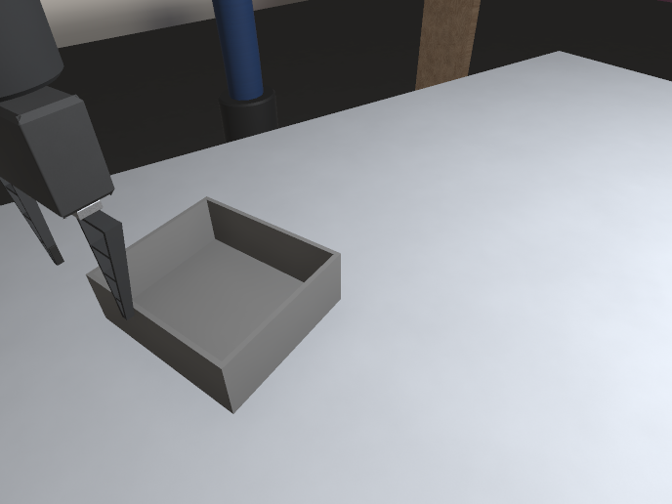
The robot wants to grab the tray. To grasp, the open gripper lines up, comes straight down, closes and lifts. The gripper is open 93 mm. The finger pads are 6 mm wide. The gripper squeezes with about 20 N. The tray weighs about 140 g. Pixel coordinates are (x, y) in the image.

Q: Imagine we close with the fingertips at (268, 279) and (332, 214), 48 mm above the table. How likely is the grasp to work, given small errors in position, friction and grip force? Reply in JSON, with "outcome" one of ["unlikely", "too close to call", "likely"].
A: {"outcome": "too close to call"}
